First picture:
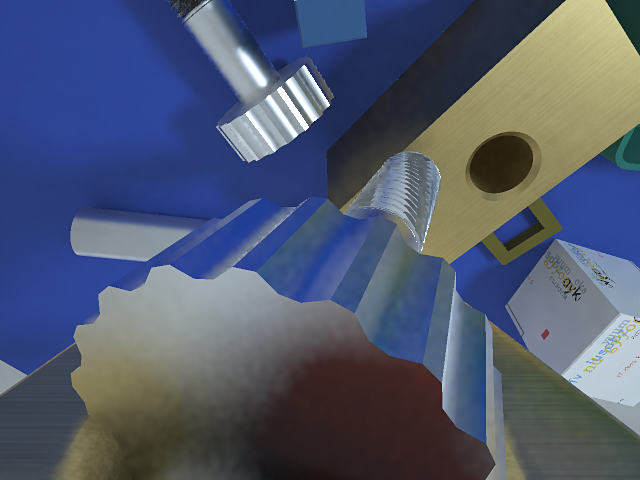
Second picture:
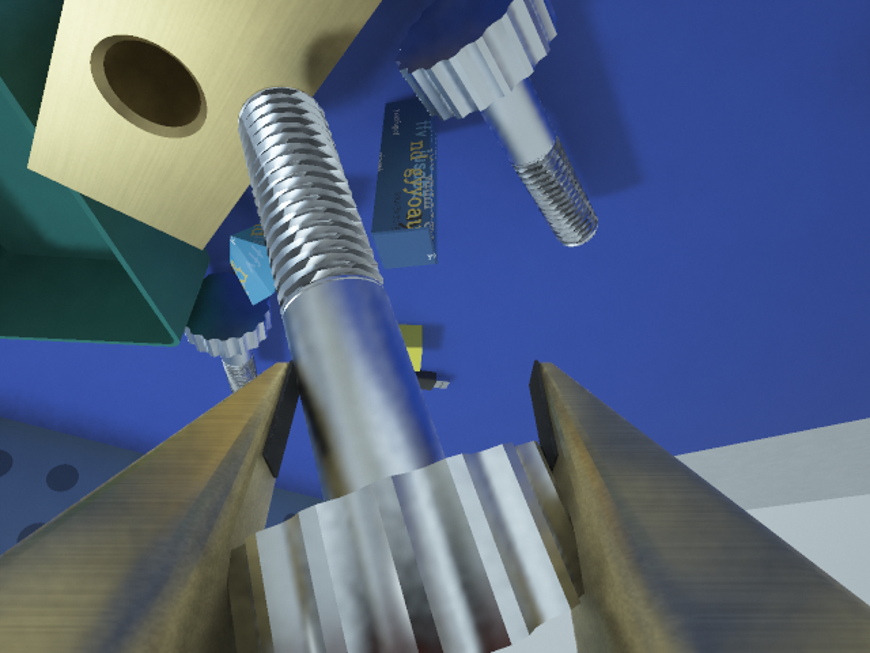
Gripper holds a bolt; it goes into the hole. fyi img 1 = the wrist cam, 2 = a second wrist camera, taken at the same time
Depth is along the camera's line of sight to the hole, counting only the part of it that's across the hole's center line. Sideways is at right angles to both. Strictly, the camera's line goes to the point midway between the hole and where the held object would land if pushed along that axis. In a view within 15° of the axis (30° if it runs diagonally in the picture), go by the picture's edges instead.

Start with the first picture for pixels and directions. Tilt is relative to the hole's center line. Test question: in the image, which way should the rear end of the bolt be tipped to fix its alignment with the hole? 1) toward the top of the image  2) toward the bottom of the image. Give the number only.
2
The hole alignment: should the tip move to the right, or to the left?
Right
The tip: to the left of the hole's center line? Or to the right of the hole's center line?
Left
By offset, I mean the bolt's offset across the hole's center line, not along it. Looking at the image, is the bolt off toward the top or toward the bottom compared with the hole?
It's off toward the top of the image.
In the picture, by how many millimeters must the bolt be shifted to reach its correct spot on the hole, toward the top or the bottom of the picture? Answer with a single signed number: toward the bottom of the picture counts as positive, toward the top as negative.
+0.9 mm
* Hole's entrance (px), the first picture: (503, 167)
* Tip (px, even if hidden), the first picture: (409, 180)
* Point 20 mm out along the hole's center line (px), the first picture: (527, 194)
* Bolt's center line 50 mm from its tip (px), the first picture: (375, 245)
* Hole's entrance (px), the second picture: (151, 91)
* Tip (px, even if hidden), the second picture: (282, 122)
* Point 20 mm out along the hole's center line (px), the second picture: (119, 139)
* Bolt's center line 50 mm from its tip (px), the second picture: (333, 298)
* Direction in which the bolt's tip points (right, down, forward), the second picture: [-0.33, -0.84, 0.42]
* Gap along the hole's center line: 12.1 mm
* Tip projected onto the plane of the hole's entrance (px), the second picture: (291, 94)
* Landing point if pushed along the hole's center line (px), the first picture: (403, 165)
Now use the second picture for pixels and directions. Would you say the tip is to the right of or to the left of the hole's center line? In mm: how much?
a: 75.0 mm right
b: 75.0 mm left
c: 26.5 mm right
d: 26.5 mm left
c
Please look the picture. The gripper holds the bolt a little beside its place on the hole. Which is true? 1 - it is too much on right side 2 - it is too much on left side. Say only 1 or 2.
1
